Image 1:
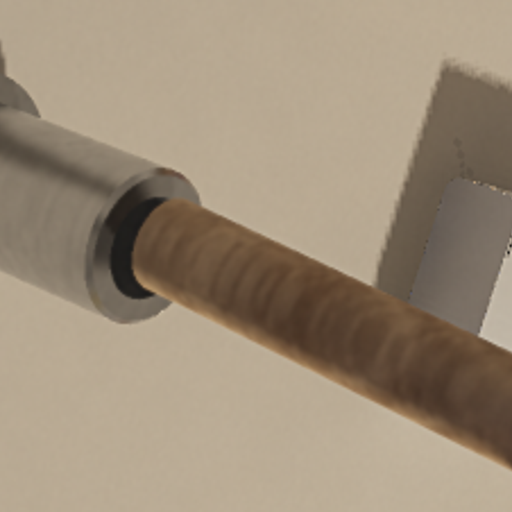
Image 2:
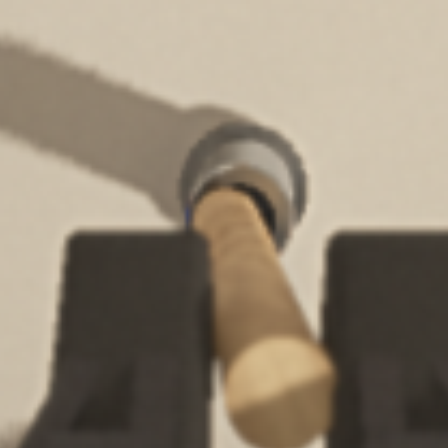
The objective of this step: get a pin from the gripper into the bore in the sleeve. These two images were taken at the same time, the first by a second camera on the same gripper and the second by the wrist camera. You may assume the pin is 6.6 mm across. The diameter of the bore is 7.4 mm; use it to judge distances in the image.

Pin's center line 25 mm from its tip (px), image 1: (456, 384)
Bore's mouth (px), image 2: (240, 220)
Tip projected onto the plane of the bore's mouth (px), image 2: (226, 219)
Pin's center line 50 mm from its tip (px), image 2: (276, 382)
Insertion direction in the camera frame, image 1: [-0.78, -0.33, 0.54]
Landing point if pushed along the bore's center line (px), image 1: (143, 234)

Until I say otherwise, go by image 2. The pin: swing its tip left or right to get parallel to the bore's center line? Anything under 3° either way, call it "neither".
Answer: Right
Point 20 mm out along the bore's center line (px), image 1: (366, 338)
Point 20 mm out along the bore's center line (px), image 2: (234, 263)
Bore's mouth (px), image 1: (149, 248)

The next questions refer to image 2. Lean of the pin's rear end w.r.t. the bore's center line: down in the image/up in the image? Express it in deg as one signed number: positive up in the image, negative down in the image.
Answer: 0
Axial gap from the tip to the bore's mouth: 2.3 mm
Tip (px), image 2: (225, 223)
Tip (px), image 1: (166, 243)

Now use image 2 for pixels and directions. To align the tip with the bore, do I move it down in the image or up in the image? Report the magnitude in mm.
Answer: Down, 0.1 mm

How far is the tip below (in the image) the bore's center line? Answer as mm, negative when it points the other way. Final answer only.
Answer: -0.1
